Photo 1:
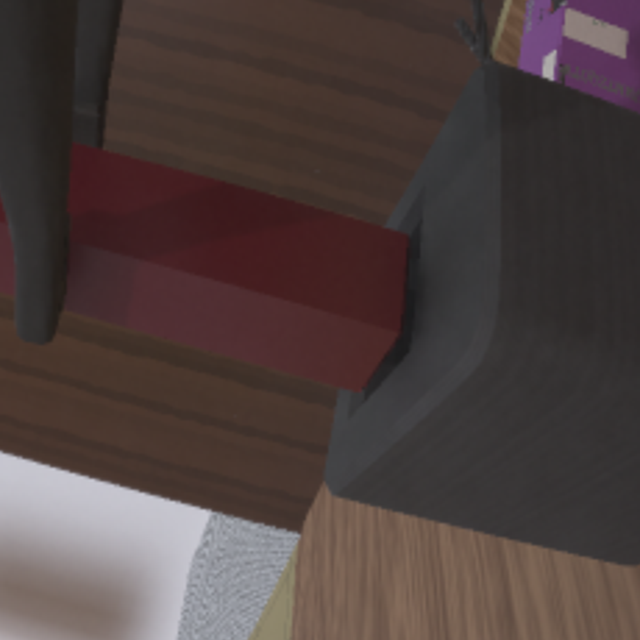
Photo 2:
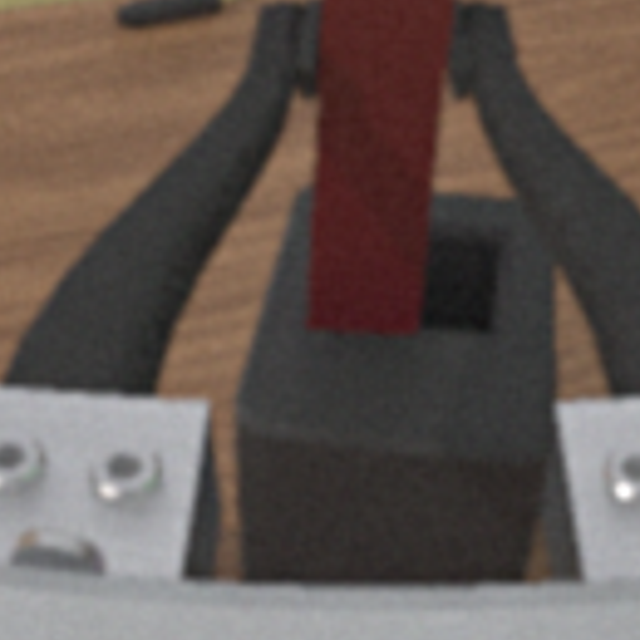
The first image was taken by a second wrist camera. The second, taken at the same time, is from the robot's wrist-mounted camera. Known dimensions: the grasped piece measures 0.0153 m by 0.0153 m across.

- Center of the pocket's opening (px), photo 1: [386, 307]
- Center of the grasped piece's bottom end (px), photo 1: [388, 316]
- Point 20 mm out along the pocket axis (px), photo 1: [257, 271]
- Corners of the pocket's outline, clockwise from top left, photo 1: [420, 199], [406, 344], [351, 407], [370, 278]
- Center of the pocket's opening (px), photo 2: [427, 271]
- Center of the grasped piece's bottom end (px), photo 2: [361, 301]
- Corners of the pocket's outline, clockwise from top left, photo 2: [360, 219], [503, 233], [500, 327], [341, 311]
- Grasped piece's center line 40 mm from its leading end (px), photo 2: [381, 59]
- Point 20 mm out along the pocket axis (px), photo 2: [437, 164]
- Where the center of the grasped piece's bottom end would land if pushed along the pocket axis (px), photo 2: [360, 317]
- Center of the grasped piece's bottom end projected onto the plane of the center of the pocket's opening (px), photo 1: [411, 322]
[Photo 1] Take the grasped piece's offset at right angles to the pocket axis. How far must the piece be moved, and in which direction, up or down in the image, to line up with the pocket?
1.1 mm up
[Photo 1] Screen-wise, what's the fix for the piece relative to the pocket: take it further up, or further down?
Take it further up on the screen.
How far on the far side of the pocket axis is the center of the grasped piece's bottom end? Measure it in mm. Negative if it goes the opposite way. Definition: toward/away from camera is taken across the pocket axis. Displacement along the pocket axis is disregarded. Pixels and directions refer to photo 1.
-15.1
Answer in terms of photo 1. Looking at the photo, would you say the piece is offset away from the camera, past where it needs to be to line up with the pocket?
No
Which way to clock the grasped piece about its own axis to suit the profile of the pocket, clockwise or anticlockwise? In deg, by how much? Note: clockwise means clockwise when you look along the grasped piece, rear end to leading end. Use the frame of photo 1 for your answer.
Clockwise, 6°
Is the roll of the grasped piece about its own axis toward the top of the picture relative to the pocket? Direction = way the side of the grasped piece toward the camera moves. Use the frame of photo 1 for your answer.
Yes
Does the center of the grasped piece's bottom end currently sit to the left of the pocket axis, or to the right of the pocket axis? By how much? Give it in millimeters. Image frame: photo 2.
Left, 9.3 mm
